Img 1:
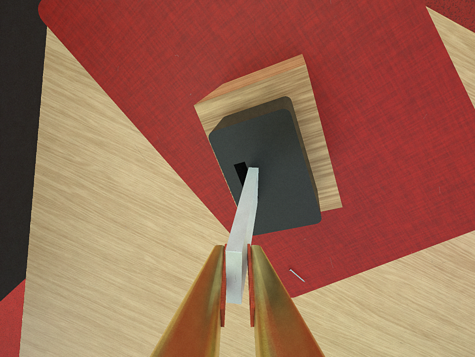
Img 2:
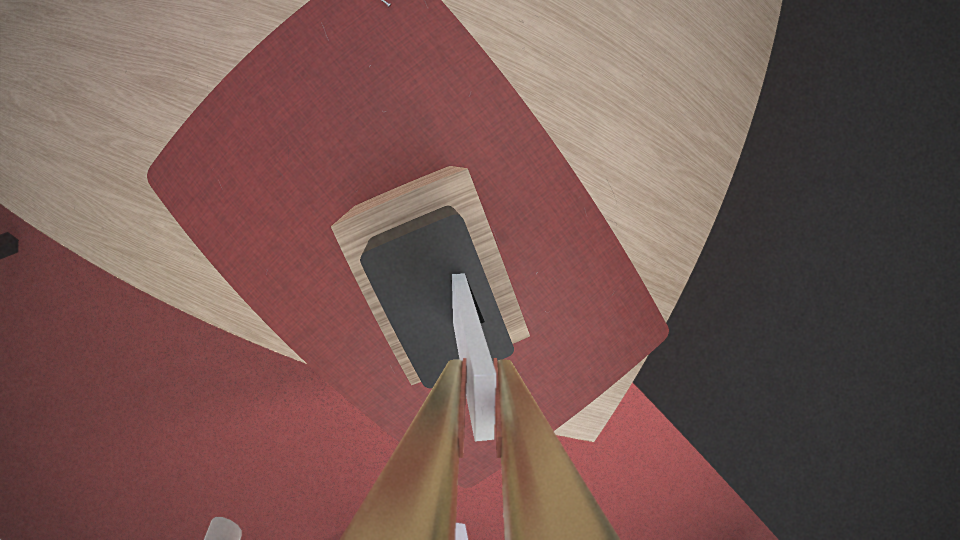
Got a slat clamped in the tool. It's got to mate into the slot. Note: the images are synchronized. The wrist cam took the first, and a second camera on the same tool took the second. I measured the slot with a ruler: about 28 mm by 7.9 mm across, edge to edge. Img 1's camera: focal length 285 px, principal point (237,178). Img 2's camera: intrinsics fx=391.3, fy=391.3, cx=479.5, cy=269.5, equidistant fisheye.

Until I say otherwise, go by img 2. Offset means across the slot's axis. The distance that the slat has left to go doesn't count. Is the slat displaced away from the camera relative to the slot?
No
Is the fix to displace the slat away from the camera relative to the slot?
Yes
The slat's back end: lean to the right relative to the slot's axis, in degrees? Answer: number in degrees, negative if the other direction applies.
-3
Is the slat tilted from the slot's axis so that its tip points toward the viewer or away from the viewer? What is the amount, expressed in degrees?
Toward, 2 degrees
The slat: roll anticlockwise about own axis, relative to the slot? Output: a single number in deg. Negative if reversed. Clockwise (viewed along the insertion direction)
-20
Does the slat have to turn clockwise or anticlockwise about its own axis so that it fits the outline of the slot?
Anticlockwise
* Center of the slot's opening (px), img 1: (246,181)
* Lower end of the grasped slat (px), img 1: (253,185)
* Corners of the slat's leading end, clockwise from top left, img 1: (248,167), (258,167), (257,203), (248,203)
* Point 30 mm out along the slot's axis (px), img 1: (238,205)
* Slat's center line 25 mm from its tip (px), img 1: (249,204)
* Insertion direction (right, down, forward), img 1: [0.18, -0.45, 0.88]
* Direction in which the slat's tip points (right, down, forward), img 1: [0.14, -0.40, 0.90]
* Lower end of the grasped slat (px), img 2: (458,298)
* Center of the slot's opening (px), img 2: (468,301)
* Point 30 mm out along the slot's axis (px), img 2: (478,326)
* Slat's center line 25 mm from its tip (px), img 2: (464,321)
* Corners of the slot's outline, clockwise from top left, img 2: (450,280), (465,274), (485,322), (470,328)
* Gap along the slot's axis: 1.0 mm
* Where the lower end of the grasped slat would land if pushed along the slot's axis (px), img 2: (458,298)
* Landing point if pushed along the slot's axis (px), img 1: (253,185)
